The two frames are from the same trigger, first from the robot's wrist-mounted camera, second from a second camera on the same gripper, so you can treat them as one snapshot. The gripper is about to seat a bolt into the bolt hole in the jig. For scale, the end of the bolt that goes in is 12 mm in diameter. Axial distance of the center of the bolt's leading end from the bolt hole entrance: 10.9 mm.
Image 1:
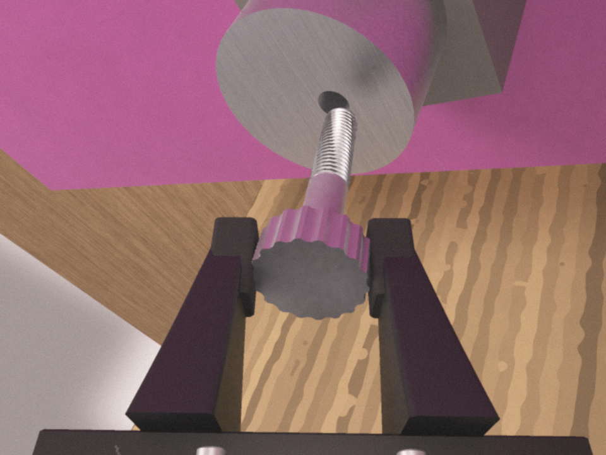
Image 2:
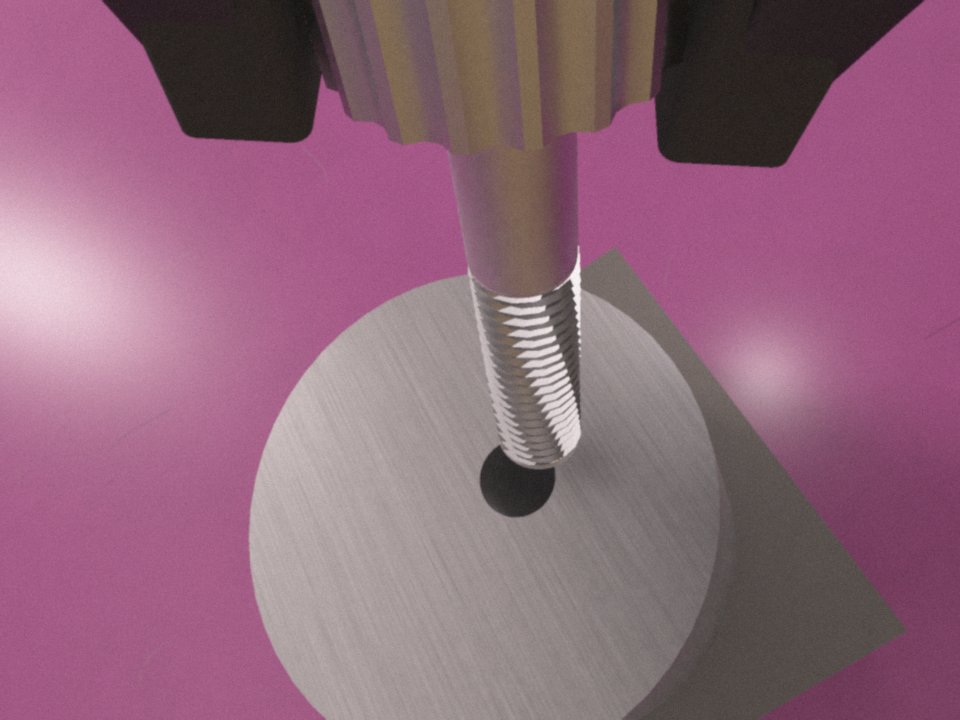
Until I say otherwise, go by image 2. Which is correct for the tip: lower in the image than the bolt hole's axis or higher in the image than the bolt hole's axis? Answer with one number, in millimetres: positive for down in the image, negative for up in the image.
-3.6

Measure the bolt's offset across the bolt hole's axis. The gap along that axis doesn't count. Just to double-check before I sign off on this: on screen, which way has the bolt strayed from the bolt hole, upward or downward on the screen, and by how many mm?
Upward, 3.6 mm

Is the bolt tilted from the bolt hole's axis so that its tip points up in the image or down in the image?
down

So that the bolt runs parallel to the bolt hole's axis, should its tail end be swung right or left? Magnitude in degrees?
left, 12 degrees

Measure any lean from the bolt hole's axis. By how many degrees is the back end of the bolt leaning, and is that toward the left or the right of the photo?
12°, toward the right.
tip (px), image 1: (341, 122)
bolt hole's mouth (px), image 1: (333, 104)
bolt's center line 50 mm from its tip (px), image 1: (322, 217)
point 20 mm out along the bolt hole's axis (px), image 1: (314, 143)
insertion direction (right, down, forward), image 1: [0.37, -0.80, 0.48]
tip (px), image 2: (539, 433)
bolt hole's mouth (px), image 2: (517, 477)
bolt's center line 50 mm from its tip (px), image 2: (513, 156)
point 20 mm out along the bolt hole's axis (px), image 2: (473, 447)
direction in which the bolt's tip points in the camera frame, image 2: [0.11, 0.58, 0.81]
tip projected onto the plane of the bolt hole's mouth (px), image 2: (558, 451)
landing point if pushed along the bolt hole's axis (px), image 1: (351, 100)

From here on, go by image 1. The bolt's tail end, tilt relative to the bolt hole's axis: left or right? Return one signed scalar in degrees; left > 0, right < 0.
-7

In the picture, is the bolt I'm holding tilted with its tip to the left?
Yes
